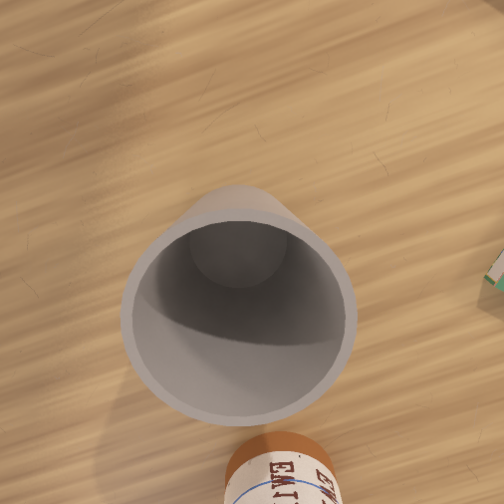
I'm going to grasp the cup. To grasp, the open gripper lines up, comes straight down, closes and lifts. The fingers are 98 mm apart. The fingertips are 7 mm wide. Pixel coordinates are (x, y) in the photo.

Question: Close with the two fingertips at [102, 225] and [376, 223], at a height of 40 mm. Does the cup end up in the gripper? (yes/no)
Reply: yes
